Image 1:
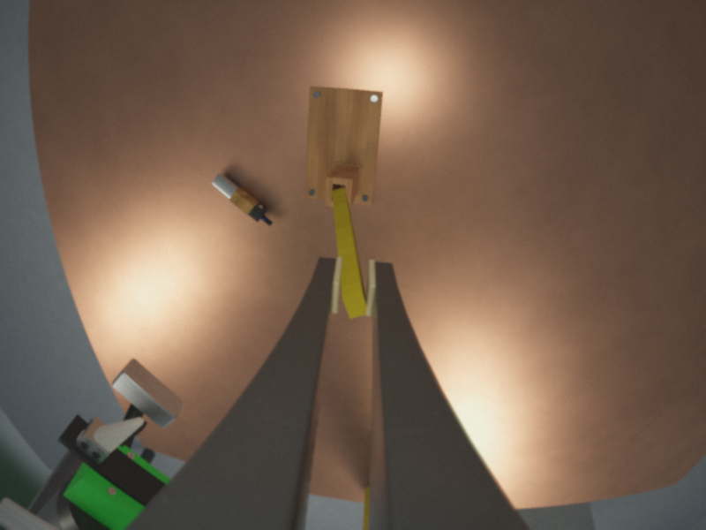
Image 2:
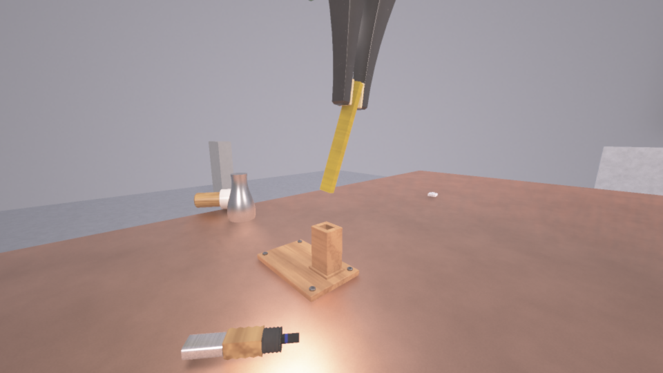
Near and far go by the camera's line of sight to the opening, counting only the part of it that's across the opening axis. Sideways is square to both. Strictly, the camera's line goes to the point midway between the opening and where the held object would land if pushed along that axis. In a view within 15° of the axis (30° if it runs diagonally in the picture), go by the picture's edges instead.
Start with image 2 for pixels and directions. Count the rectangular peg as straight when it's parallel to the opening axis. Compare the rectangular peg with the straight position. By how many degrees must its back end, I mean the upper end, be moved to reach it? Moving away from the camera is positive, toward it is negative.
-3°
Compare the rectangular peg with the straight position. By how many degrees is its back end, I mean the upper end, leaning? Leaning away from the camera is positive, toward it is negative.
+3°
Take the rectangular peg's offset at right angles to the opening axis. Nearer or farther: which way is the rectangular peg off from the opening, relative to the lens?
Farther
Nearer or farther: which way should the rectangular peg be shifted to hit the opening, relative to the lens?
Nearer
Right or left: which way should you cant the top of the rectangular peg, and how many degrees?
Left, 15 degrees
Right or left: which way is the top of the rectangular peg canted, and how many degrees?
Right, 15 degrees
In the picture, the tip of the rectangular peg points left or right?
left
